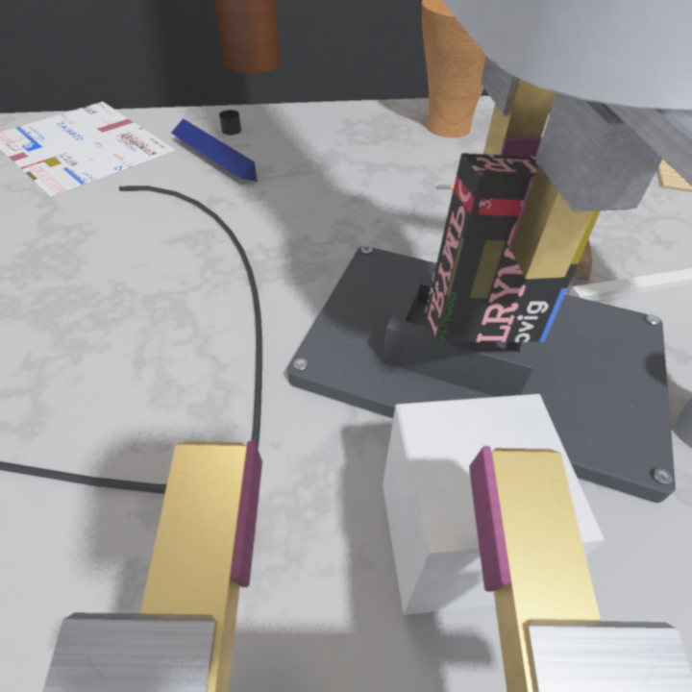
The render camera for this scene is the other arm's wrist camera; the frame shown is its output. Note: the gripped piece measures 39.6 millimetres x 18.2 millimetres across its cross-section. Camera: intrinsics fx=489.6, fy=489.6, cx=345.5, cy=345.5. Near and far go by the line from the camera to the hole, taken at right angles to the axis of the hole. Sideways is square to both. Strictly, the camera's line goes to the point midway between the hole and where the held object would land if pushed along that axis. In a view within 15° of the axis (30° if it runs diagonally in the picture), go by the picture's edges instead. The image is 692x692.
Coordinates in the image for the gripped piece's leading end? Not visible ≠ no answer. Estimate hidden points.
(483, 326)

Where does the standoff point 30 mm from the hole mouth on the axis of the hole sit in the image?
(483, 258)

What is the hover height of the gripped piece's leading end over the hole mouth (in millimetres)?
13.4

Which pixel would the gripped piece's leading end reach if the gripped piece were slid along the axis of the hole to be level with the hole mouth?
(475, 351)

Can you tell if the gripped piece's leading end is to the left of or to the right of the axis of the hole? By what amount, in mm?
7.1 mm right

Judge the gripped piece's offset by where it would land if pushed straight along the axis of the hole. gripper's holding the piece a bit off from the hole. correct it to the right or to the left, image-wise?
to the left

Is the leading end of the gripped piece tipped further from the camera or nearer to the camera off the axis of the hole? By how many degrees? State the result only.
10.1° nearer

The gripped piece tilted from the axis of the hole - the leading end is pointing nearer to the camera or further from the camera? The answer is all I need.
Nearer

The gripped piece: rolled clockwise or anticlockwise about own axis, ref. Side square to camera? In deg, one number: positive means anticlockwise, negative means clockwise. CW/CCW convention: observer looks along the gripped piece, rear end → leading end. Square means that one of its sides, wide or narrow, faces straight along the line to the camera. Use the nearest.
28.5

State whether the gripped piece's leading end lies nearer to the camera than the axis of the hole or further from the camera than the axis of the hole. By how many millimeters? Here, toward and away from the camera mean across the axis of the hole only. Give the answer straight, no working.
17.8 mm nearer

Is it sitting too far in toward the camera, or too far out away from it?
Too far in toward the camera

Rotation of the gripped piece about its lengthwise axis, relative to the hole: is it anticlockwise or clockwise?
Anticlockwise

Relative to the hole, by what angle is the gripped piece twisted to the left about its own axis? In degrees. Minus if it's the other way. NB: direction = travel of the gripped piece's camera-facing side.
-26.4
